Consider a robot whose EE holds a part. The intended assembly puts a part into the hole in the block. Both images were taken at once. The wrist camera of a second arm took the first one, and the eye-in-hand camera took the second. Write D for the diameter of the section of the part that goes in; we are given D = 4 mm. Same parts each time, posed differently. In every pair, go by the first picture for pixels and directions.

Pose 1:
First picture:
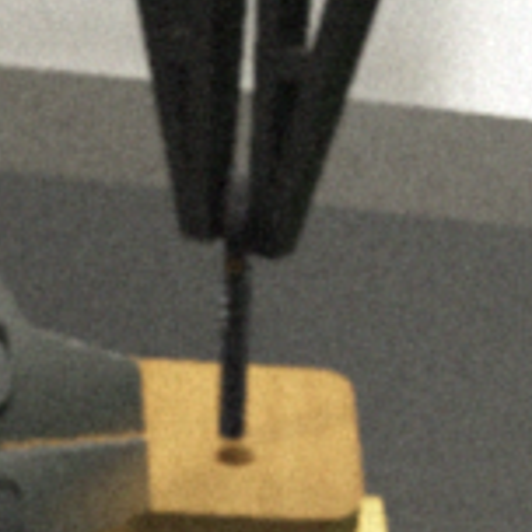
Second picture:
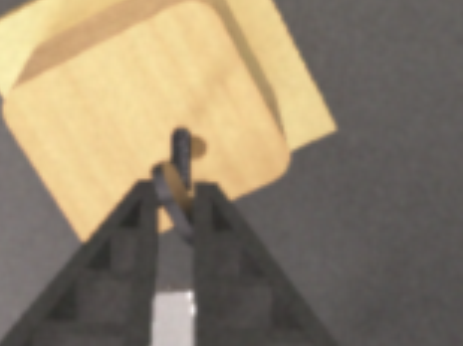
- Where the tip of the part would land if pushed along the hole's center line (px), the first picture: (231, 440)

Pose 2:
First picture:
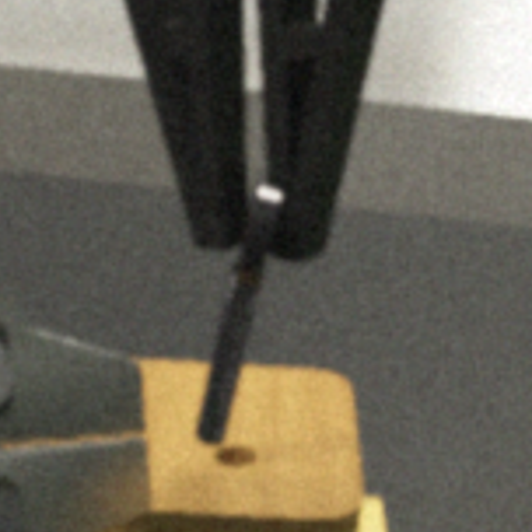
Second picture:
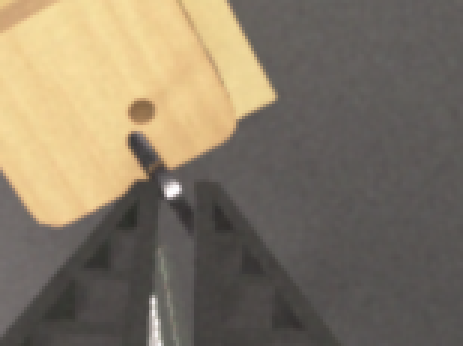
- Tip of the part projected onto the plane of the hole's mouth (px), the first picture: (208, 465)
